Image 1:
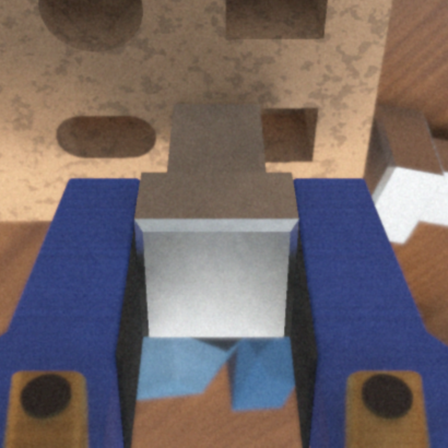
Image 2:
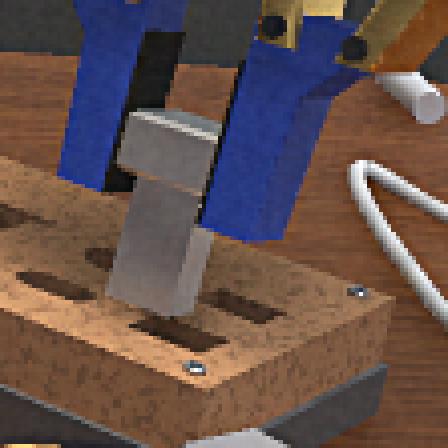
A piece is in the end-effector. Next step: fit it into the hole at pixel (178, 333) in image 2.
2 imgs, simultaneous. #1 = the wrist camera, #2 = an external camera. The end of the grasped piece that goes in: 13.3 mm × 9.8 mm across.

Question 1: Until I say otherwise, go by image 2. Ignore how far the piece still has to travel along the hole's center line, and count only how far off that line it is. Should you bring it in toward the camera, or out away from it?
In toward the camera
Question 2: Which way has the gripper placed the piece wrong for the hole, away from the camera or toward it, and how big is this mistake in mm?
Away from the camera, 6.2 mm.
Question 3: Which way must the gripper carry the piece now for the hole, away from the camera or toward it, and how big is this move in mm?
Toward the camera, 6.2 mm.
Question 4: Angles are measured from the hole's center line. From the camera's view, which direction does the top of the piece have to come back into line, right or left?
Left
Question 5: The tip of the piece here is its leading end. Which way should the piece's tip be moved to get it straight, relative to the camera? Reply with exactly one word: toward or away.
away
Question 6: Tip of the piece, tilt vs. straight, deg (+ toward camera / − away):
8°
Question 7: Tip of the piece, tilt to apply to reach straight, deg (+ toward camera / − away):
-8°
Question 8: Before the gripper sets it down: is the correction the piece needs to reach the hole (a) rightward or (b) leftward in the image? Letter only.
a
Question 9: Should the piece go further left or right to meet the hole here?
right
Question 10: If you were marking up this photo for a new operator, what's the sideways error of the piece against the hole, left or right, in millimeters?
Left, 6.5 mm
